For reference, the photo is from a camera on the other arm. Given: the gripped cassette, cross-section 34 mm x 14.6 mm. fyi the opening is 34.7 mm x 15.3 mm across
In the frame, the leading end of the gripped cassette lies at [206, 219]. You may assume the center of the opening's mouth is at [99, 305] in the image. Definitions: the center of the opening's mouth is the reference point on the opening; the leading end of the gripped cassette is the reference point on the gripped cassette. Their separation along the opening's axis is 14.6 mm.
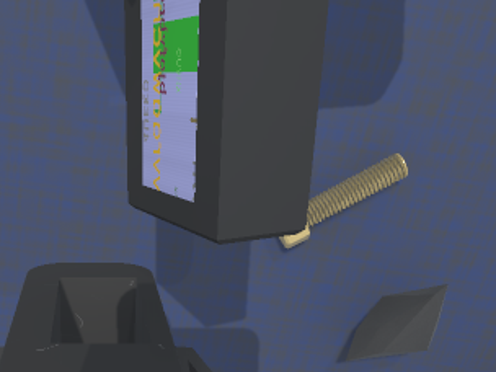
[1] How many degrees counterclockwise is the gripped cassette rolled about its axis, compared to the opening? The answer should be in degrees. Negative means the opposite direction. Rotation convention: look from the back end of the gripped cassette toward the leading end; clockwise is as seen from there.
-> 19
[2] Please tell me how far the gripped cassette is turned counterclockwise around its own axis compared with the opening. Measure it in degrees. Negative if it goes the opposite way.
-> 19
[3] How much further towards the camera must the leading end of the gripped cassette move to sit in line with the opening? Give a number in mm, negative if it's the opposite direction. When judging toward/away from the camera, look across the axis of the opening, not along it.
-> 3.0
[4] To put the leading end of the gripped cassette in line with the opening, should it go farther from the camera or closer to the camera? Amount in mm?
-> closer, 3.0 mm
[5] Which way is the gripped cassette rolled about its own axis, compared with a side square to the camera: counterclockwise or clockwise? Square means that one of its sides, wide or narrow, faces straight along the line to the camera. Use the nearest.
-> counterclockwise
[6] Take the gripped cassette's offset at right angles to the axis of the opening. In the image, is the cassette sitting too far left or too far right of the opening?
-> Right
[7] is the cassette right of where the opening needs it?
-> yes
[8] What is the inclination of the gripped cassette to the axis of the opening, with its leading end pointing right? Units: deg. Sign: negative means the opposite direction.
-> 3
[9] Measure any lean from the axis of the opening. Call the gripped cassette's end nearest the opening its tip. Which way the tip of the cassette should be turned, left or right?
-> It should be turned to the left.
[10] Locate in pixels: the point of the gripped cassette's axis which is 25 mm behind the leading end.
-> [212, 50]
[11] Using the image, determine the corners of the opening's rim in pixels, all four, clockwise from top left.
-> [59, 277], [136, 277], [151, 343], [50, 343]
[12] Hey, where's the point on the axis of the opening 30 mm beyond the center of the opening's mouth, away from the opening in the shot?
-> [100, 120]
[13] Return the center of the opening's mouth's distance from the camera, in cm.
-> 11.5 cm
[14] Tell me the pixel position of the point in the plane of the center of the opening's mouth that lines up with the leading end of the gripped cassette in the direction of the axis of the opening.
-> [199, 303]
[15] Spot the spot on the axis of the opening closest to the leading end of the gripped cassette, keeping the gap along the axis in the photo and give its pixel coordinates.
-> [99, 221]
